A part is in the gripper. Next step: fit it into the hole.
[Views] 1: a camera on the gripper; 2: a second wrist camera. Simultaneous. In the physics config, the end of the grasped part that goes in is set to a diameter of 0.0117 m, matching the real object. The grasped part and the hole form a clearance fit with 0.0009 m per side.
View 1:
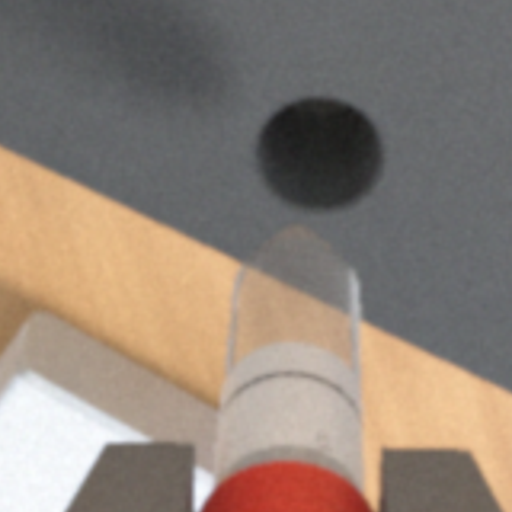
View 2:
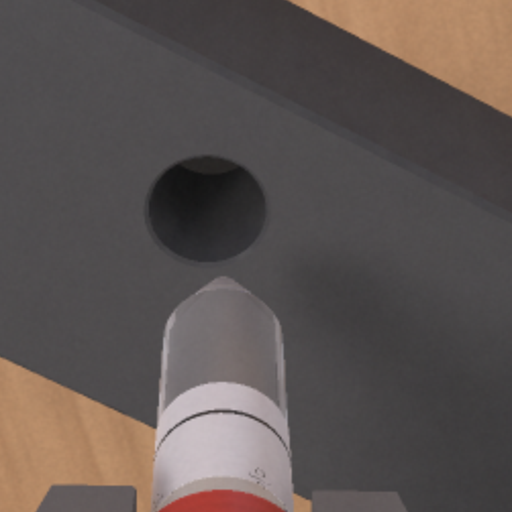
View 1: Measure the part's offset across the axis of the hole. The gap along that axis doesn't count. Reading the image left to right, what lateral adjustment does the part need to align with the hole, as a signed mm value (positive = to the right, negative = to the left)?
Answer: +2.0 mm
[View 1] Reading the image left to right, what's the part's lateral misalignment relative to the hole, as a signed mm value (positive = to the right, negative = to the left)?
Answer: -2.0 mm
